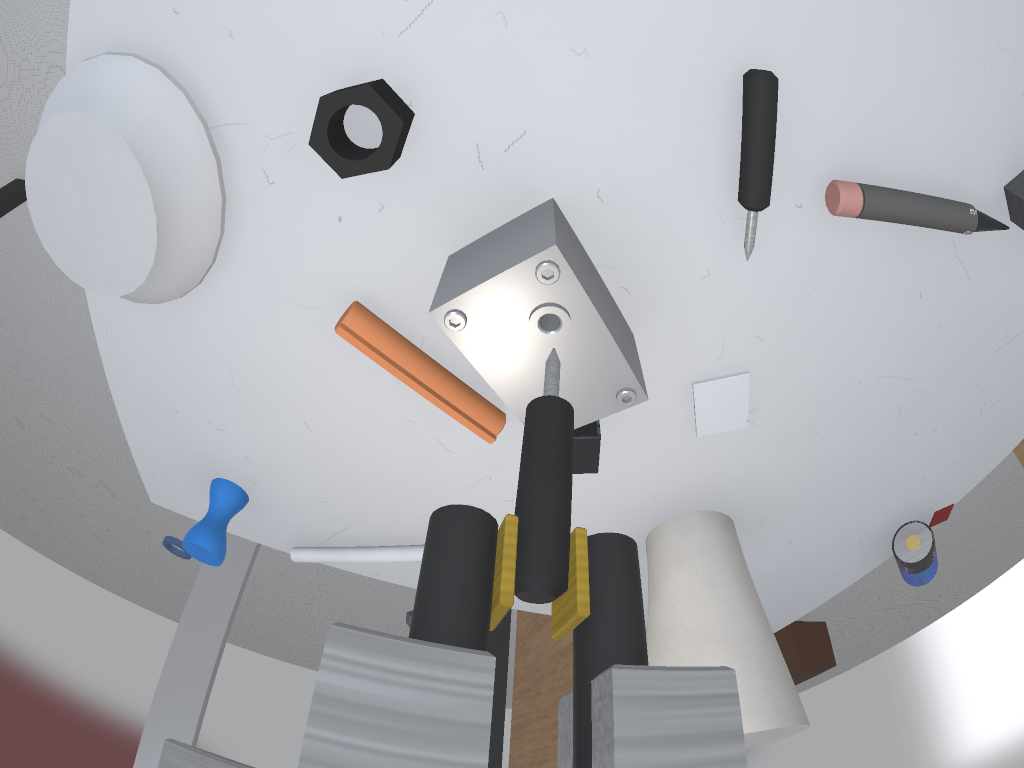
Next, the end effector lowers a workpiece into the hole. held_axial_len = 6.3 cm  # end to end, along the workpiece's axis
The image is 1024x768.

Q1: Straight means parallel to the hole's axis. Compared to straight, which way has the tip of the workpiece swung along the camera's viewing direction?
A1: Toward the camera
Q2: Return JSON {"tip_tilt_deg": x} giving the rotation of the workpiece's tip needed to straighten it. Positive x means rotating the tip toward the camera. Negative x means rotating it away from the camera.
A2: {"tip_tilt_deg": -4}
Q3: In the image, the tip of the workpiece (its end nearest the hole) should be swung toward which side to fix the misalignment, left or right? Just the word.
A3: left
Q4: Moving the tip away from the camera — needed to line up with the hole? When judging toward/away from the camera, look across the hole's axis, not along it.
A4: yes
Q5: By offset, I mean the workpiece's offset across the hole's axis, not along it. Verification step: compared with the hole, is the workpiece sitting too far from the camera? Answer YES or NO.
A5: NO
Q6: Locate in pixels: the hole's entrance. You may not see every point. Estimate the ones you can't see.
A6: (549, 323)
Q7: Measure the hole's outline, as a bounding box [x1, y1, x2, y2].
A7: [539, 314, 560, 332]
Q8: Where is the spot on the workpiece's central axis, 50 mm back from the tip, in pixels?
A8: (541, 531)
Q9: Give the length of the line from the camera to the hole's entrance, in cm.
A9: 13.4 cm
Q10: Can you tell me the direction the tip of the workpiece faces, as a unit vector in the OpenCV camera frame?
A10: [0.10, -0.71, 0.70]
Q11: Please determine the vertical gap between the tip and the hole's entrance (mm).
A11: 13 mm
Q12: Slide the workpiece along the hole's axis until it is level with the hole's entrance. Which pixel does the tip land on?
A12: (553, 320)
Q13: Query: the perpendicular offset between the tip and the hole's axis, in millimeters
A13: 2 mm
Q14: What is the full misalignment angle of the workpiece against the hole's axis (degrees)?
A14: 5°
